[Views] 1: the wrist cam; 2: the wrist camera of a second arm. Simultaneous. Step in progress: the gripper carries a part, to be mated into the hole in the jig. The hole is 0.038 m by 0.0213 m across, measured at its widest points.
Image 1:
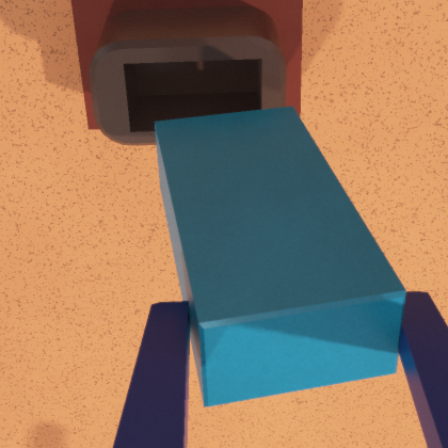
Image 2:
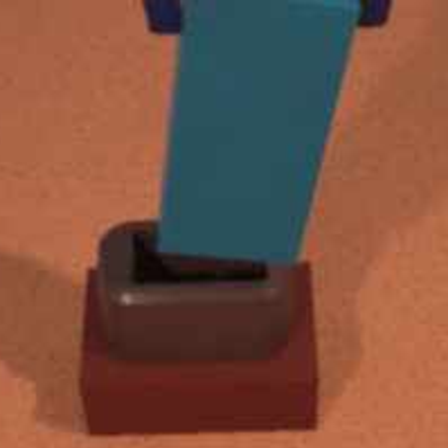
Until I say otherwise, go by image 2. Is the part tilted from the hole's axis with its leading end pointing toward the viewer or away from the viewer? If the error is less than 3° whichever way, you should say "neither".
neither
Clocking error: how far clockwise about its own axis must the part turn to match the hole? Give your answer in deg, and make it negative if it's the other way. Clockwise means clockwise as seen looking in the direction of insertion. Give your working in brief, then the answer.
Across its leading end, its midline runs from (161, 227) to (291, 239)
Matched to the hole, that would run from (161, 227) to (291, 239)
So it's rolled about 0°
Answer: 0
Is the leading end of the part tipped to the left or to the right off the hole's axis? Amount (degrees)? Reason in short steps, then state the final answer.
Leading end at (226, 233)
50 mm back along its center line: (255, 73)
If it were straight, that would be at (220, 71)
The difference has a component of 34.6 px to the right
At about 4.29 px/mm, that's 34.6 / 4.29 = 8.1 mm
Its rear end leans asin(8.1 / 50) = 9° that way, so its leading end points to the left
Answer: left, 9°
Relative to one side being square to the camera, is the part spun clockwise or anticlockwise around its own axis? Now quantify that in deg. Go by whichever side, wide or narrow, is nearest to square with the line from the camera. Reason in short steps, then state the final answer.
Across its leading end, its midline runs from (161, 227) to (291, 239)
Square to the camera, that would run from (161, 221) to (291, 245)
So it's rolled about 8° anticlockwise
Answer: anticlockwise, 8°
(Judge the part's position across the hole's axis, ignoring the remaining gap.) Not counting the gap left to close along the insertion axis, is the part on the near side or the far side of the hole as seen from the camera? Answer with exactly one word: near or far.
near
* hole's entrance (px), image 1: (194, 96)
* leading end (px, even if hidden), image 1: (225, 145)
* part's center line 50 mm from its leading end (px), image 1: (269, 260)
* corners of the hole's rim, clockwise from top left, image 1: (123, 63), (261, 58), (262, 127), (130, 132)
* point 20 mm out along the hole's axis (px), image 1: (193, 129)
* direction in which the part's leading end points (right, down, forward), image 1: [-0.20, -0.46, 0.87]
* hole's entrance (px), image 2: (199, 255)
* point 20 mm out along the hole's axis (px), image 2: (195, 200)
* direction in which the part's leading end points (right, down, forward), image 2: [-0.13, 0.54, 0.83]
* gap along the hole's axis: 15.2 mm
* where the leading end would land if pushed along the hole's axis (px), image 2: (228, 274)
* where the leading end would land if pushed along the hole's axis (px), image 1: (224, 119)
